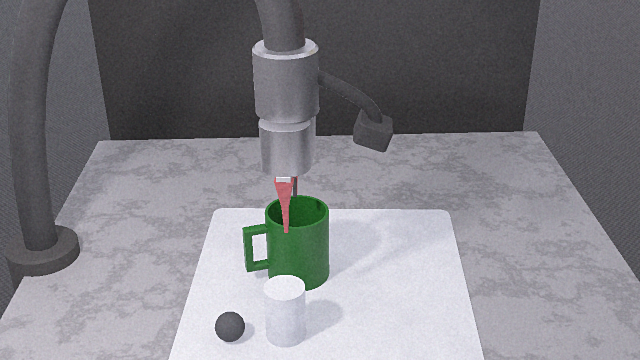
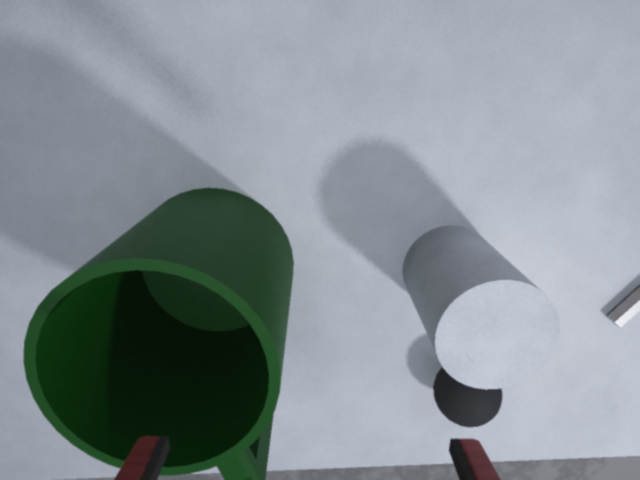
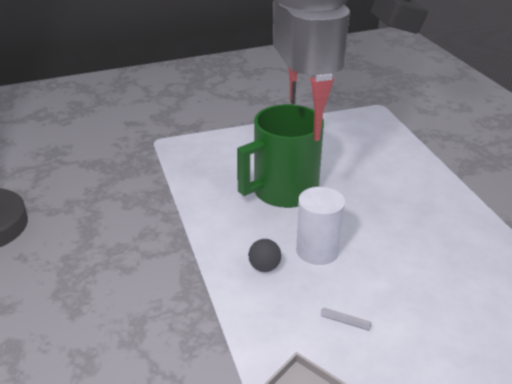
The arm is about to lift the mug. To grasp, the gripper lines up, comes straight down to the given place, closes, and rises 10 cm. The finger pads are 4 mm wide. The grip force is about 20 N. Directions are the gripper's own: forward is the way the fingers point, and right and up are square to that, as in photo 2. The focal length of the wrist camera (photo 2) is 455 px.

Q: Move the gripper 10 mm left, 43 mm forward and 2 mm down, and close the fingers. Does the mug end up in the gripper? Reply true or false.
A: true

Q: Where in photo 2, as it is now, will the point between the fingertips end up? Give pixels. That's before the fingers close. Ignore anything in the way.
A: (281, 352)

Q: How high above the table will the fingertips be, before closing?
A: 73 mm

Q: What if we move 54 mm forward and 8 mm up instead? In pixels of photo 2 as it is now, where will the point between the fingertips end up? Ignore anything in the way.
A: (311, 310)

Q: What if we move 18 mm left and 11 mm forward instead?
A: (241, 411)
